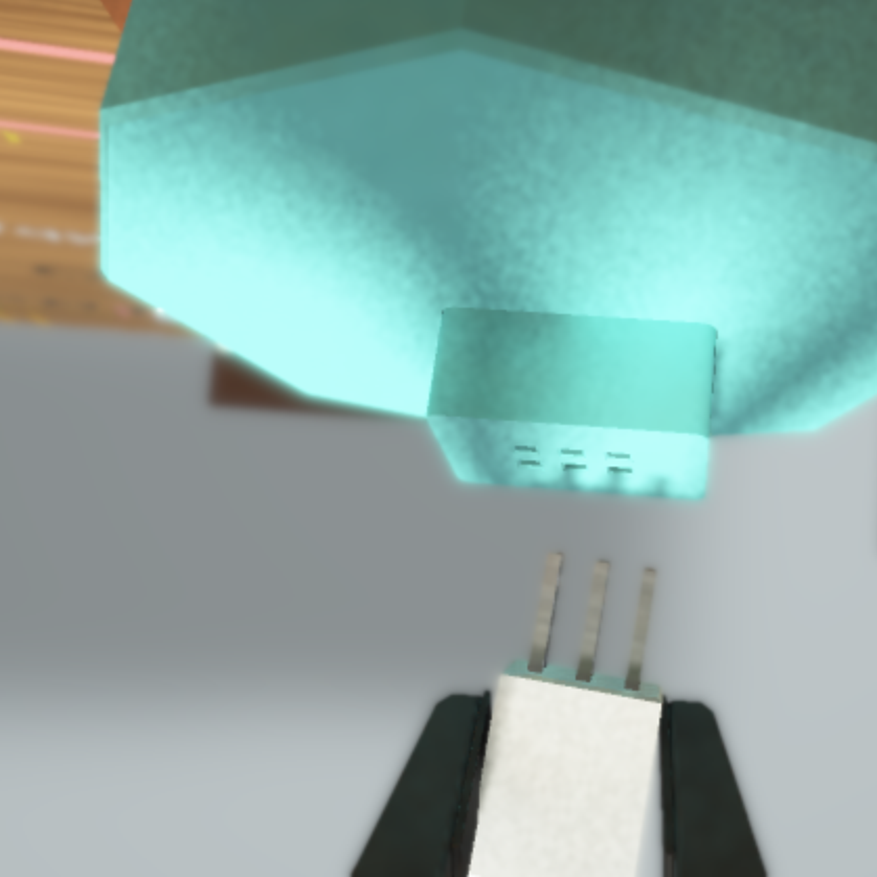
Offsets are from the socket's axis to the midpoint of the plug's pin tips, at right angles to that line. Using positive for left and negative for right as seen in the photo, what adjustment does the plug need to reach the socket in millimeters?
+3.0 mm

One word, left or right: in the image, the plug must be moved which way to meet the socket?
left

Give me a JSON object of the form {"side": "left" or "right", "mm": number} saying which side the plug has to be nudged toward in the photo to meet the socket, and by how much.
{"side": "left", "mm": 3.0}

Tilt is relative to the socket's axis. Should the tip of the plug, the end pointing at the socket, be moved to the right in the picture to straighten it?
No

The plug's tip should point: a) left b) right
a

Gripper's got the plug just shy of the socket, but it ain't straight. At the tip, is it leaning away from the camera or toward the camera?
Toward
